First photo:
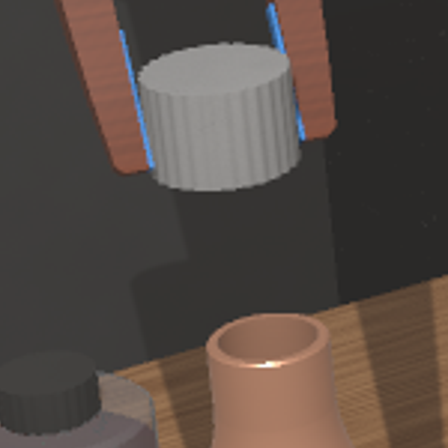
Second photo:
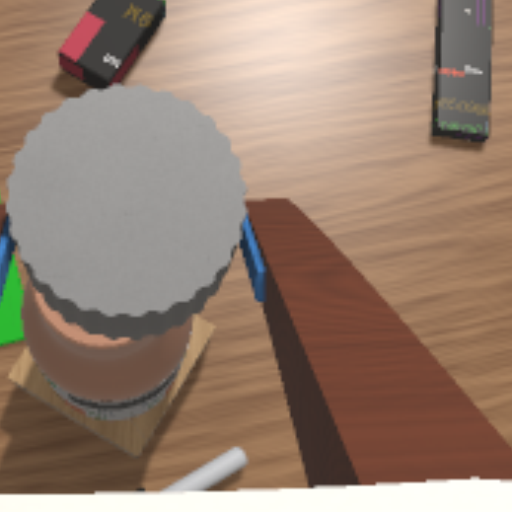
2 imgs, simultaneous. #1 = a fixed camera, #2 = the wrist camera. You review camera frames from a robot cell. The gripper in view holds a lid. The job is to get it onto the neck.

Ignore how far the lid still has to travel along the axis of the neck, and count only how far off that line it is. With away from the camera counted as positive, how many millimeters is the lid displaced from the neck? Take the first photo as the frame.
1.1 mm
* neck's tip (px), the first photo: (267, 338)
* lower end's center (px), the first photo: (224, 162)
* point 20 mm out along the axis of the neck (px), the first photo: (259, 259)
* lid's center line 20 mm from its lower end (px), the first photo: (215, 80)
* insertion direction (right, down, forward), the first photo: [0.06, 0.92, 0.39]
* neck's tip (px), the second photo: (102, 276)
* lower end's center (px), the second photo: (126, 235)
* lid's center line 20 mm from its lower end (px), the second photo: (126, 202)
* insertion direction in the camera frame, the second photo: [0.00, 0.28, 0.96]
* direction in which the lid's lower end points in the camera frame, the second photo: [0.00, 0.28, 0.96]
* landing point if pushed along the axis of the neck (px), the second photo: (127, 287)
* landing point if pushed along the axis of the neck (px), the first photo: (244, 338)
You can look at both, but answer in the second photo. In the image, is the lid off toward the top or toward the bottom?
Bottom
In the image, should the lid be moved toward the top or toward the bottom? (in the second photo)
Top
